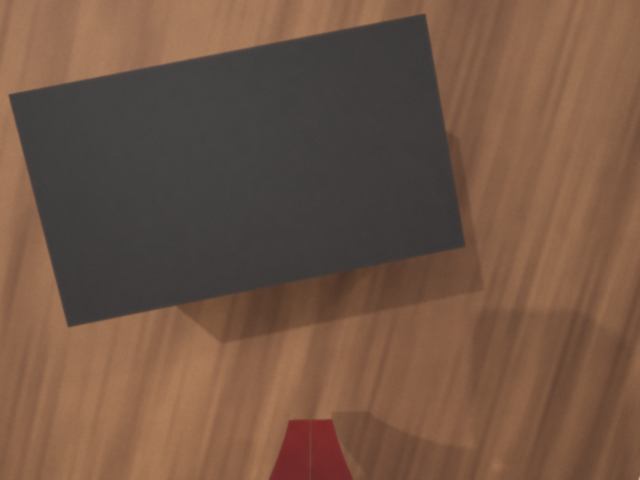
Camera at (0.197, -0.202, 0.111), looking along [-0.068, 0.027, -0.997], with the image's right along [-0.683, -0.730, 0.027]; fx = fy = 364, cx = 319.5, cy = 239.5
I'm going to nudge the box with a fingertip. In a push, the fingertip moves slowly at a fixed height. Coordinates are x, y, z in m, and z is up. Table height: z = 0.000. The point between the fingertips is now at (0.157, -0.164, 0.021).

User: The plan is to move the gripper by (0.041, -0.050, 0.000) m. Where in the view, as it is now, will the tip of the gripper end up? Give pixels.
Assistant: (343, 176)

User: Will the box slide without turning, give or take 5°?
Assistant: No.

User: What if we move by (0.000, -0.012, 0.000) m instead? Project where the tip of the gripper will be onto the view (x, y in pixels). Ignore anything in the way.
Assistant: (344, 398)

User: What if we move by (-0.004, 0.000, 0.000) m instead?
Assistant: (321, 440)

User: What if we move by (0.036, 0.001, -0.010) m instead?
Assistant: (219, 321)
